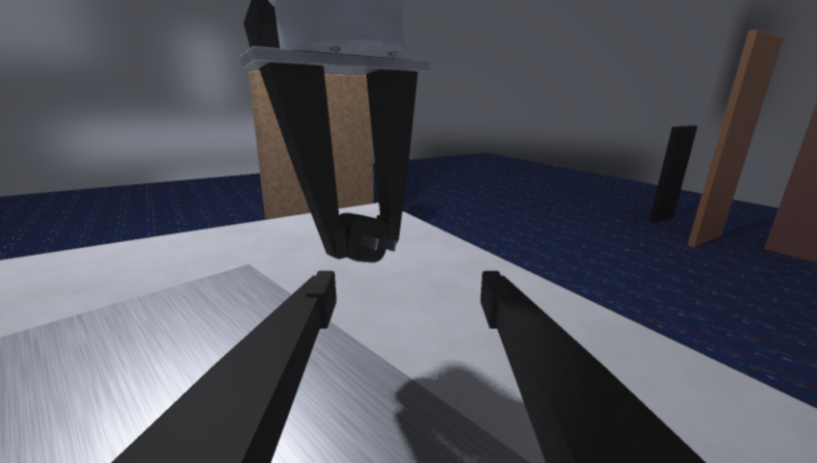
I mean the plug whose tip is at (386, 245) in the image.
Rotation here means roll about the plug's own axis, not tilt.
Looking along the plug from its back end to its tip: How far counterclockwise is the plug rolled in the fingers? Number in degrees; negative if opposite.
18
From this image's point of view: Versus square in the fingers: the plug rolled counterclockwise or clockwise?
Clockwise
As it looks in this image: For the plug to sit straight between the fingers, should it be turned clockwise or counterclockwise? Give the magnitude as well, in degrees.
18° counterclockwise
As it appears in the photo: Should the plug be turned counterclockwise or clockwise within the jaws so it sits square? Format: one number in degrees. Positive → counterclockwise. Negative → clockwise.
18
